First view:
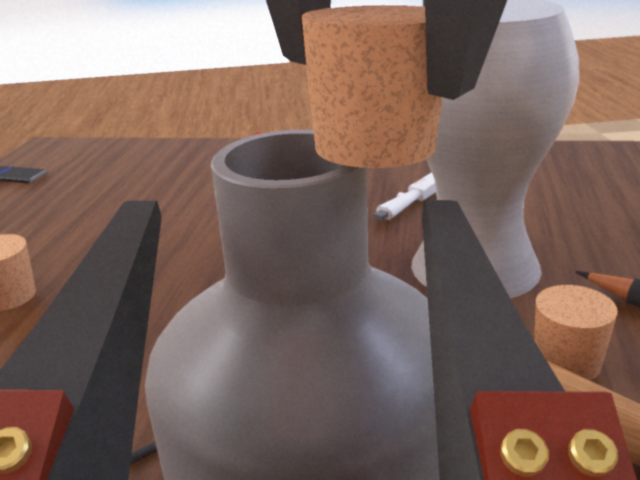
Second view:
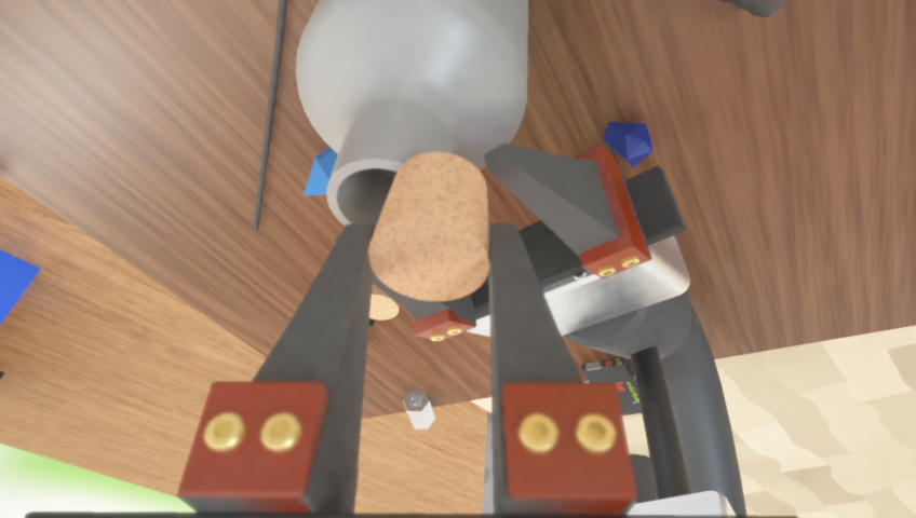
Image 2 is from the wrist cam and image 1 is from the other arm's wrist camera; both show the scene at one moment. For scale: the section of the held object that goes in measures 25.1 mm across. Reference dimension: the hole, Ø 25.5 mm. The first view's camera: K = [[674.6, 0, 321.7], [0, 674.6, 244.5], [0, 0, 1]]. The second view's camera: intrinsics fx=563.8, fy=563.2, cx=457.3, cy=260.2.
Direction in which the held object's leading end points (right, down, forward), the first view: [0.02, 0.90, 0.44]
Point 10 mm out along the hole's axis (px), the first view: (284, 105)

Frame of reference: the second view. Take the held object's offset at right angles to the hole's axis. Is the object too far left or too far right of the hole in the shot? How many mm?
Right, 13.2 mm

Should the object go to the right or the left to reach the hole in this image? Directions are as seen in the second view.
The left
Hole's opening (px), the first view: (288, 154)
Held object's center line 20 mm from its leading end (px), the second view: (431, 247)
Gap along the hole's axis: 1.7 mm

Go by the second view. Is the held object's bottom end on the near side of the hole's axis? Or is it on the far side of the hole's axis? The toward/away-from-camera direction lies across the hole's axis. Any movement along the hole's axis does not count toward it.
Near side

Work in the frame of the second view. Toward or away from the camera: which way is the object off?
Toward the camera
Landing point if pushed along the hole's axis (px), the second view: (441, 185)
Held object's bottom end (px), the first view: (375, 147)

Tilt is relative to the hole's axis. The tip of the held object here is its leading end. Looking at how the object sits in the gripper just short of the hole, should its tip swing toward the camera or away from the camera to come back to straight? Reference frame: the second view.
Its tip should swing 3° toward the camera.
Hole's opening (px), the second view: (384, 205)
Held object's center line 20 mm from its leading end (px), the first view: (376, 41)
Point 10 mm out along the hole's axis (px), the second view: (378, 233)
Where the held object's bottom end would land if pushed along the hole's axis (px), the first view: (375, 155)
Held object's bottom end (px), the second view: (440, 190)
